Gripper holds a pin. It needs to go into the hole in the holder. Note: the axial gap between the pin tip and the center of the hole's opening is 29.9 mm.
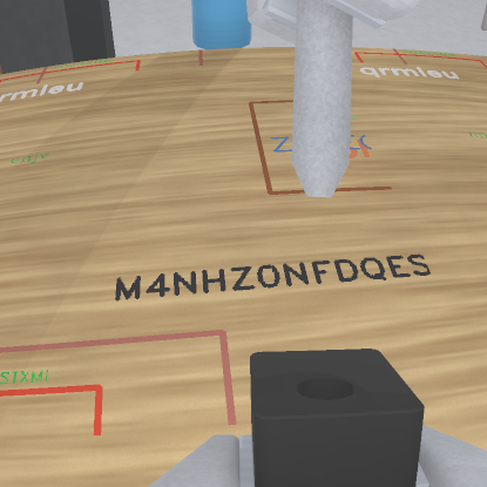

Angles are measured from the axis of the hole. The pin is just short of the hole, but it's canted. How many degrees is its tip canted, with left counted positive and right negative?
+2°

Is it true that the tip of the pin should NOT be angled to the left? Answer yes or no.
yes

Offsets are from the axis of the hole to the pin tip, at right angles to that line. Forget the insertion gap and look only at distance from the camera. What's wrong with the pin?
Too close to the camera.

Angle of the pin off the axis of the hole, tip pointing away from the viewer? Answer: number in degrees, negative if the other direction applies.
-1

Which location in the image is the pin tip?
[319, 197]

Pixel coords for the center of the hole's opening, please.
[325, 388]

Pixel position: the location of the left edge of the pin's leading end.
[306, 196]

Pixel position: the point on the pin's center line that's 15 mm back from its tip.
[322, 81]

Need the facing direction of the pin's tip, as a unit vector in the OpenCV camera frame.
[-0.03, 0.98, 0.20]

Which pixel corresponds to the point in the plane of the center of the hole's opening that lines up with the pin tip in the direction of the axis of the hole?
[316, 415]
